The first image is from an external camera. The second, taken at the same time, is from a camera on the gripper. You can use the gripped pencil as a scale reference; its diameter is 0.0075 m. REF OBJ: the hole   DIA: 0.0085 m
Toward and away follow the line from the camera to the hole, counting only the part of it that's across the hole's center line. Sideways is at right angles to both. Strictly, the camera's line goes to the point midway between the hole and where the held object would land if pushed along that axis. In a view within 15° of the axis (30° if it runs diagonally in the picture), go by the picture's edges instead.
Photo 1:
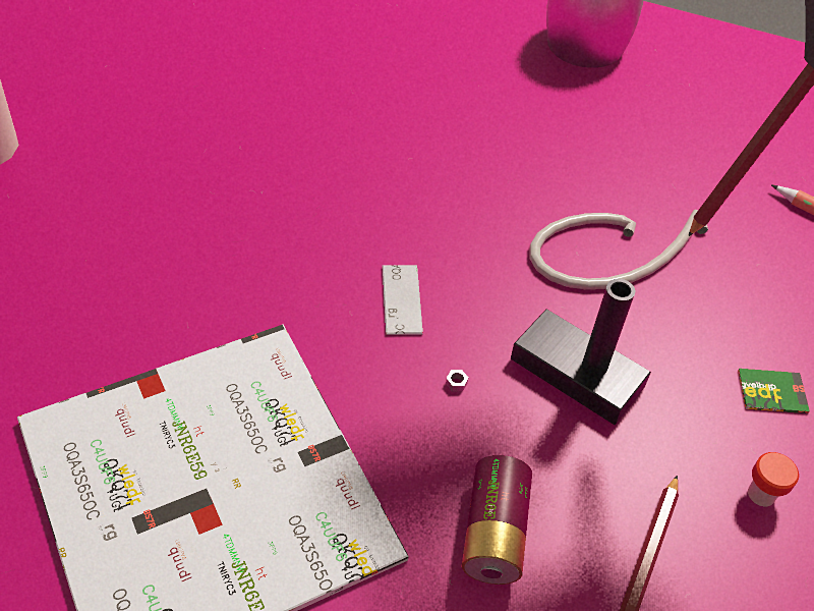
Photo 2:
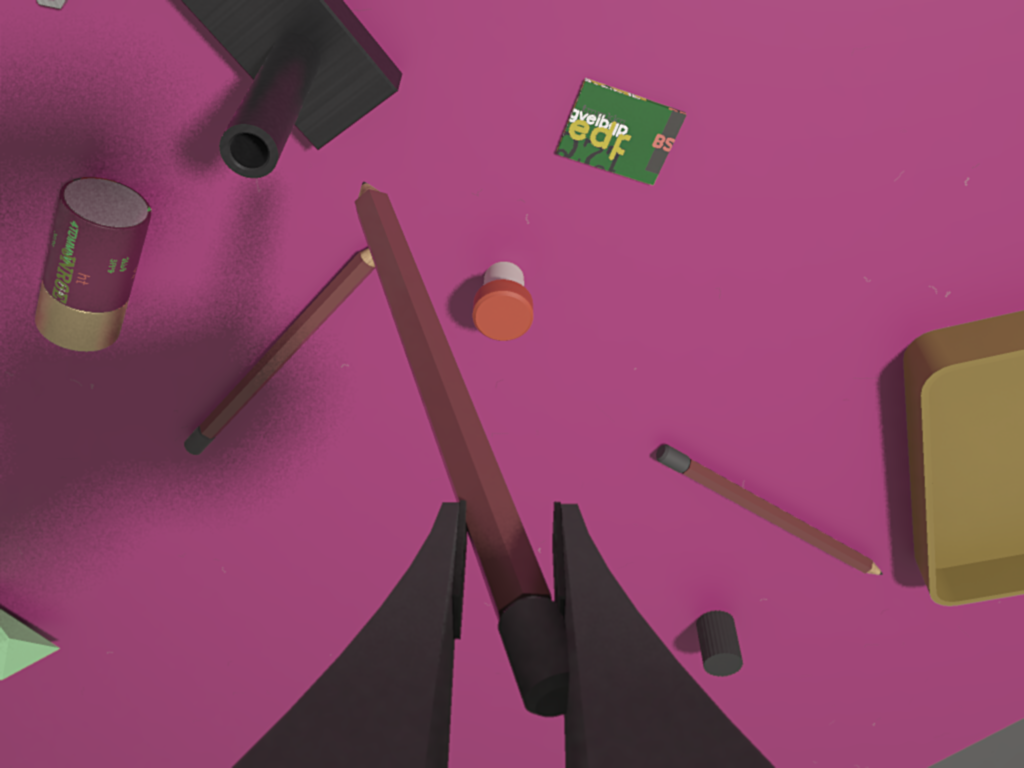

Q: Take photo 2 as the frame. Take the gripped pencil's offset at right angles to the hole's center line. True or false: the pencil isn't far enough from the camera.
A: True
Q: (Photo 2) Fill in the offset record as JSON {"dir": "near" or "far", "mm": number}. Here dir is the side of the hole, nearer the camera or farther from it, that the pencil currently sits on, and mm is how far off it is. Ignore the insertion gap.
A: {"dir": "near", "mm": 17}
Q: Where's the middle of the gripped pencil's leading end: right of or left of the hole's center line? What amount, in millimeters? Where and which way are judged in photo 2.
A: right, 24 mm
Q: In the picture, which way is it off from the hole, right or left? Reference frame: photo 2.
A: right
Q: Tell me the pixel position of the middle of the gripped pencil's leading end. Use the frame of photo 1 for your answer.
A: [688, 235]
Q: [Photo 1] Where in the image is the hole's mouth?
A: [620, 289]
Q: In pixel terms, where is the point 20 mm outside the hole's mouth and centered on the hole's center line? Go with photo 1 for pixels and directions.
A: [631, 259]
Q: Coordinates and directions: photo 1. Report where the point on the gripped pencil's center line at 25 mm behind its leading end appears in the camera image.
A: [720, 194]
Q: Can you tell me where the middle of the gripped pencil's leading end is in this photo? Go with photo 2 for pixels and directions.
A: [364, 183]
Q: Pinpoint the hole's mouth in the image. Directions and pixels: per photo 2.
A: [248, 151]
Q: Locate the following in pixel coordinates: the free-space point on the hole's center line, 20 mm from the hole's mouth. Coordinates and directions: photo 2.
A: [227, 194]
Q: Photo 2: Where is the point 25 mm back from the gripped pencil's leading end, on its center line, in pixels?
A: [387, 245]
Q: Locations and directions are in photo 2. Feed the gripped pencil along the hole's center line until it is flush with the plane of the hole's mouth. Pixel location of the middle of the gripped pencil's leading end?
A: [377, 133]
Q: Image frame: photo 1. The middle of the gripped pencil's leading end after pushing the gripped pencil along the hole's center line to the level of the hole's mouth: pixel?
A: [674, 271]
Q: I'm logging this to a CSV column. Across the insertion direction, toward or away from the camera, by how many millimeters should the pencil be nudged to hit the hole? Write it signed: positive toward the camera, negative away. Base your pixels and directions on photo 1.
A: 22
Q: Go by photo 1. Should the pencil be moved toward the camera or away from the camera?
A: toward the camera
